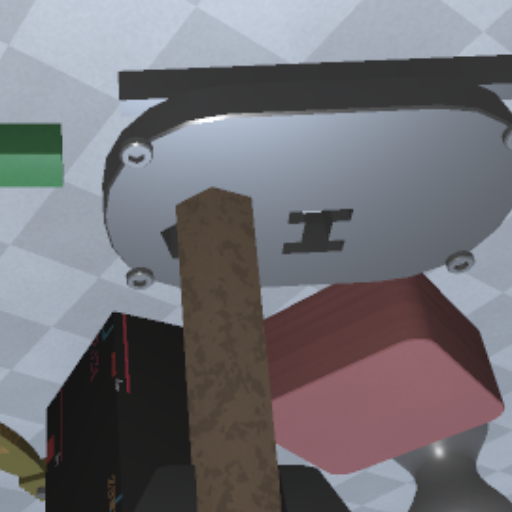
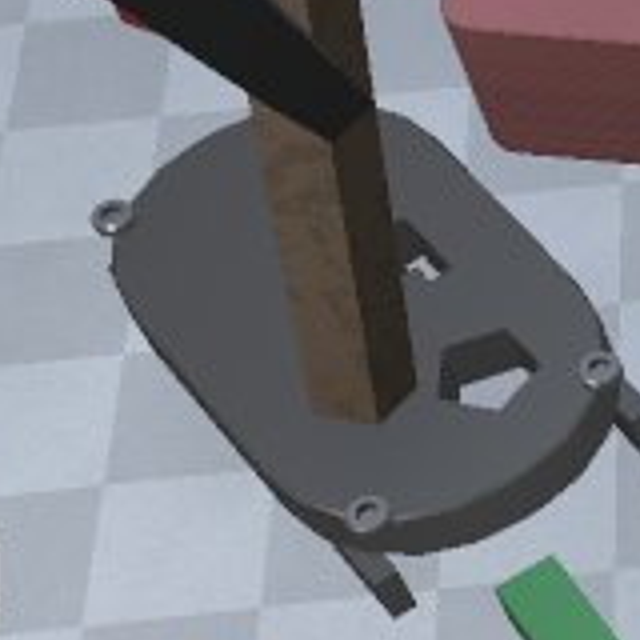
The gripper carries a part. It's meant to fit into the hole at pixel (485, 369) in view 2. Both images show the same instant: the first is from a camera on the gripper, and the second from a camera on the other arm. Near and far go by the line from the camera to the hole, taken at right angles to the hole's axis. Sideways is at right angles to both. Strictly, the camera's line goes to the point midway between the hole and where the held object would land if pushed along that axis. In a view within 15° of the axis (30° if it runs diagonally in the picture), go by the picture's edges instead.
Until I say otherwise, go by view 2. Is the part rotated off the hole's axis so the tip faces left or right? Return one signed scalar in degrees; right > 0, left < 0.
-13

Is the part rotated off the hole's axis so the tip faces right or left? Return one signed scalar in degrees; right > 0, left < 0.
-13

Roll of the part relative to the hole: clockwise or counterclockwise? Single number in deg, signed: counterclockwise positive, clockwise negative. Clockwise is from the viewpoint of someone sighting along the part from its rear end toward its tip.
7

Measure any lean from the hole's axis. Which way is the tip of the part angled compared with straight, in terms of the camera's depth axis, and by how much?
Toward the camera, 2°

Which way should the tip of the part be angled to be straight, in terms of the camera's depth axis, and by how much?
Away from the camera, 2°

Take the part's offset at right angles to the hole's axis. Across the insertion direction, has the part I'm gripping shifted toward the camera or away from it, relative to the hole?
It has shifted toward the camera.
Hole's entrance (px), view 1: (194,238)
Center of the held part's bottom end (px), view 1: (214,207)
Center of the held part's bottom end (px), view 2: (359,389)
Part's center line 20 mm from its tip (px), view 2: (333,242)
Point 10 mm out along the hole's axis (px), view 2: (456,308)
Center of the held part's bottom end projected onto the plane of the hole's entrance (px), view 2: (376,420)
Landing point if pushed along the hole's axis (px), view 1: (210,182)
